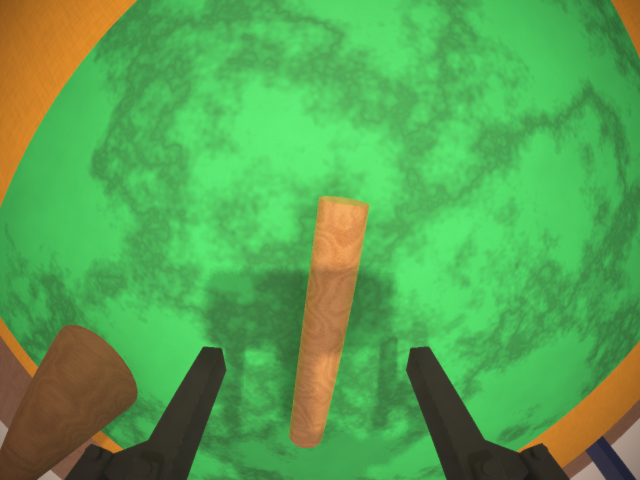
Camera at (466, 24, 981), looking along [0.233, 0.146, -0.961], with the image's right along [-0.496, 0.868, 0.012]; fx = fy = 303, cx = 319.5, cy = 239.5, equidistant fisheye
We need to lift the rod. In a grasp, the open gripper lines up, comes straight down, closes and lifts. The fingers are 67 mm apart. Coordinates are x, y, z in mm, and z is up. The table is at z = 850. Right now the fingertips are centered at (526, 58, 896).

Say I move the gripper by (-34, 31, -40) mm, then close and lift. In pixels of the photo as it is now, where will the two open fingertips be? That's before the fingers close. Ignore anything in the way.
(338, 281) and (472, 278)

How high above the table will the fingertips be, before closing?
6 mm

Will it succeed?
No

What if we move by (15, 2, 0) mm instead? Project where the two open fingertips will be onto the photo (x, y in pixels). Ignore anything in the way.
(217, 385) and (389, 387)

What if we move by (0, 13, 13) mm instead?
(249, 399) and (444, 392)

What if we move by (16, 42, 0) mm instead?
(305, 424) and (455, 412)
